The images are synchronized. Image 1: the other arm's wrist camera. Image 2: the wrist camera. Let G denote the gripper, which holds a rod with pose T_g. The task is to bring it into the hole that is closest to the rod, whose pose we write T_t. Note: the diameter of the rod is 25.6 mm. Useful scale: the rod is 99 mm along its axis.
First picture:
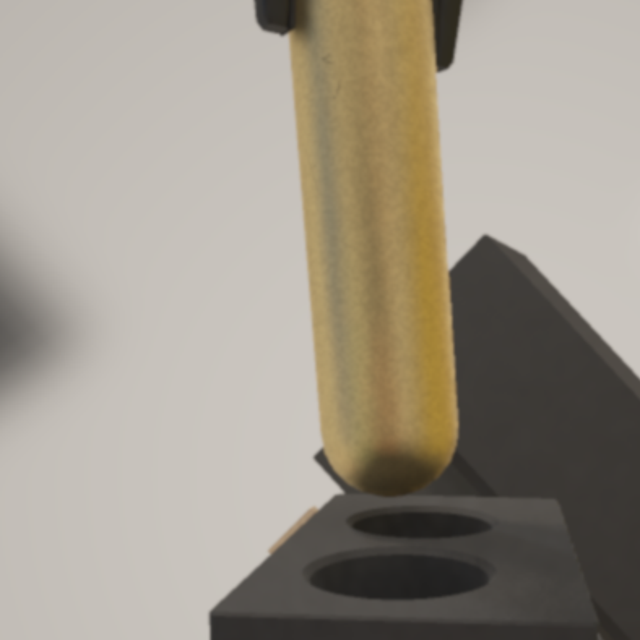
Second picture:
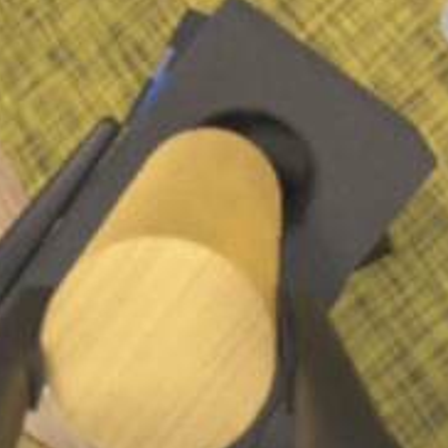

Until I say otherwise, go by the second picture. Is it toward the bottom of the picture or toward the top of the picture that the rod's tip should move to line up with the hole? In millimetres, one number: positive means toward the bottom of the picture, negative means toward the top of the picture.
+0.4

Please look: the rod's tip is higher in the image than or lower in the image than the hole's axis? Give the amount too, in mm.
0.4 mm higher

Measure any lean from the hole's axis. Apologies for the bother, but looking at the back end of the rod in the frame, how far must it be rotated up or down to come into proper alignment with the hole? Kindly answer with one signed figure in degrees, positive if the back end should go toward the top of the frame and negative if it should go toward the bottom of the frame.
-5°

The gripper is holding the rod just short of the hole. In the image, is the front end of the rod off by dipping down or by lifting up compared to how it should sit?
down

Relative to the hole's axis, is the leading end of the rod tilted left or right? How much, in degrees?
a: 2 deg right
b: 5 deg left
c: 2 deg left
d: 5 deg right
a

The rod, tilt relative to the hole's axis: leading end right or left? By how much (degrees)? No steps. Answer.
2 deg right
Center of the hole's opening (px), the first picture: (422, 520)
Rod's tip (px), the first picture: (394, 495)
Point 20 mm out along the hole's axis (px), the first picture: (423, 417)
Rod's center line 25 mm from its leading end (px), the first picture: (384, 362)
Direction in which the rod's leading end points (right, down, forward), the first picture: [0.06, 0.99, 0.11]
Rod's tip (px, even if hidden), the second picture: (212, 187)
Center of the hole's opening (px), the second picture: (243, 182)
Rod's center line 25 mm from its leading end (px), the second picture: (203, 214)
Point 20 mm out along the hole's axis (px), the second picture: (244, 211)
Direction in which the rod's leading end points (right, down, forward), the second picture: [0.06, -0.08, 0.99]
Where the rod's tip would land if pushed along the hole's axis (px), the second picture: (212, 180)
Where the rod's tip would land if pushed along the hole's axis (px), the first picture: (394, 523)

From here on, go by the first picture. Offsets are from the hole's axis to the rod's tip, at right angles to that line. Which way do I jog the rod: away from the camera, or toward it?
away
